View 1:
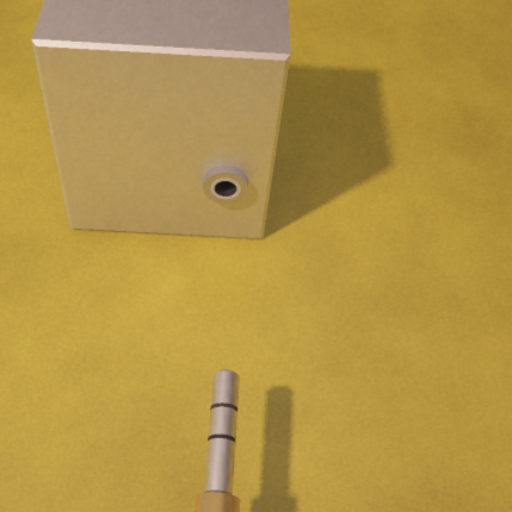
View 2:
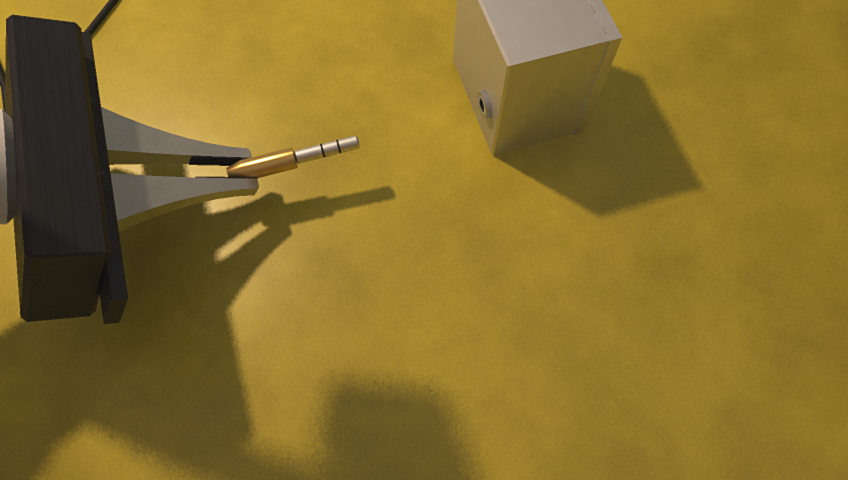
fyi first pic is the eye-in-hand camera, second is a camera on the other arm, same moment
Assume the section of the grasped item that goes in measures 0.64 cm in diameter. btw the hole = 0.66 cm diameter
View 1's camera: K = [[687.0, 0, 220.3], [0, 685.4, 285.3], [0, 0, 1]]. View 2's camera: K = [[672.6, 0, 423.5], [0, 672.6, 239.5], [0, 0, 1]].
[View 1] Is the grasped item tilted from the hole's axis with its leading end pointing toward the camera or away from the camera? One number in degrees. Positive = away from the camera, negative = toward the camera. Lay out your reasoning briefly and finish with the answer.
If it were straight, the grasped item would be seen about 62° from end-on
It's seen about 64° from end-on
Its rear end leans 64 - 62 = 2° away from the camera, so its leading end points toward the camera
Answer: -2
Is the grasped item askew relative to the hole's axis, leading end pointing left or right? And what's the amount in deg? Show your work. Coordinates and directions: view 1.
Leading end at [226, 373]
30 mm back along its center line: [217, 498]
If it were straight, that would be at [222, 497]
The difference has a component of 5.3 px left
At about 4.66 px/mm, that's 5.3 / 4.66 = 1.1 mm
Its rear end leans asin(1.1 / 30) = 2° that way, so its leading end points right
Answer: right, 2°
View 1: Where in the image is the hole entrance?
[225, 188]
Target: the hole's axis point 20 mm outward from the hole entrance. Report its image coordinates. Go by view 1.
[223, 241]
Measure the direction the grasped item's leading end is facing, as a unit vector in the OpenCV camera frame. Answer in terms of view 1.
[0.07, -0.83, 0.55]
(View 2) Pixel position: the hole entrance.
[481, 105]
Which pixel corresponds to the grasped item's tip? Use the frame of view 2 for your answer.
[358, 141]
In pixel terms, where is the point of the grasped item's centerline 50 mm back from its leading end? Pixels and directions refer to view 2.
[251, 168]
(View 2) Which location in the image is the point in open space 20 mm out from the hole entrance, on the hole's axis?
[441, 115]
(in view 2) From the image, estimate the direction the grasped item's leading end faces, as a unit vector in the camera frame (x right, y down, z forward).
[0.96, -0.26, 0.07]
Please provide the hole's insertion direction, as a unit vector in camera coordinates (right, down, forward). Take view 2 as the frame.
[0.95, -0.27, 0.13]
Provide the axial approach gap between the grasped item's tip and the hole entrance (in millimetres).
60.5 mm
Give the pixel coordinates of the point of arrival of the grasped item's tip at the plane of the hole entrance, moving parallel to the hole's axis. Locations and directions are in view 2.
[483, 109]
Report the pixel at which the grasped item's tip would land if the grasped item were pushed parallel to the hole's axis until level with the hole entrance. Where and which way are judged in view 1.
[232, 189]
